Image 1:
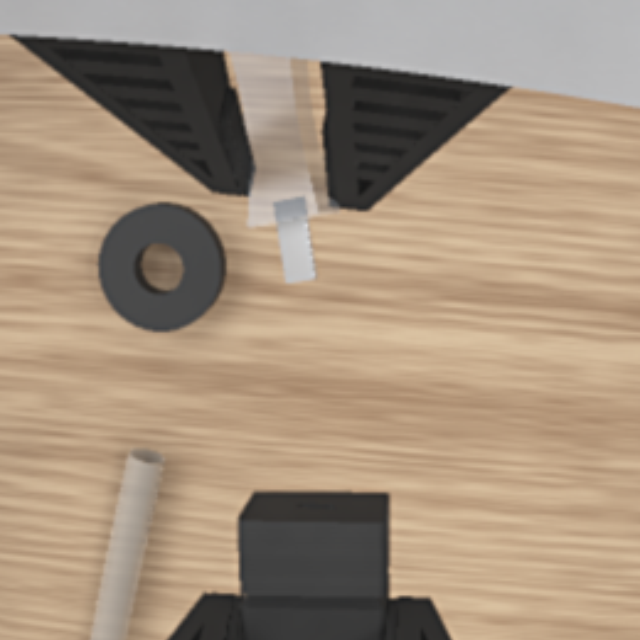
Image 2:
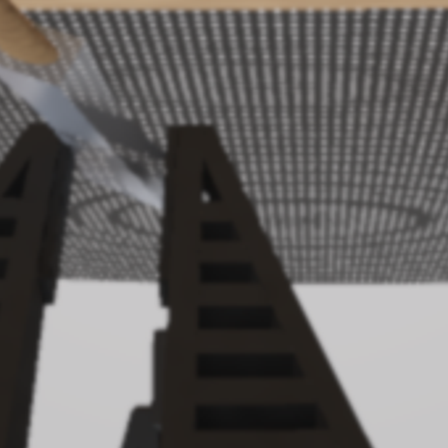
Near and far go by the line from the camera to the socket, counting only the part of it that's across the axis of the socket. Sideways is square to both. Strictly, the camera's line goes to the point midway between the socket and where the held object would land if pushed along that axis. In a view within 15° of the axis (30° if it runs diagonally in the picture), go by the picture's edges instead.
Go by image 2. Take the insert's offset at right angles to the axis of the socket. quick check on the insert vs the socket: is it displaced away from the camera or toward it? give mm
away from the camera, 16.6 mm

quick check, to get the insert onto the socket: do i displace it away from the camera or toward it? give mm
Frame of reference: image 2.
toward the camera, 16.6 mm

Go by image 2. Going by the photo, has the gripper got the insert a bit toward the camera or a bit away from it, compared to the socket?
A bit away from the camera, 16.6 mm.

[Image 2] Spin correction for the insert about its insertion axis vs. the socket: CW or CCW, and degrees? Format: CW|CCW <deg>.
CCW 26

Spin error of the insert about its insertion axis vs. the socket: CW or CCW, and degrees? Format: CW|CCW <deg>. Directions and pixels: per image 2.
CW 26

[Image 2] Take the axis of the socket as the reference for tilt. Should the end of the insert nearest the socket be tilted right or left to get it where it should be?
left

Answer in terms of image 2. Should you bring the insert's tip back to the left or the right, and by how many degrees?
The left, 7°

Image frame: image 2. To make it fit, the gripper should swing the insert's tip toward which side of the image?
Left

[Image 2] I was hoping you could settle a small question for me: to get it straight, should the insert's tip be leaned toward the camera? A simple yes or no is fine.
No
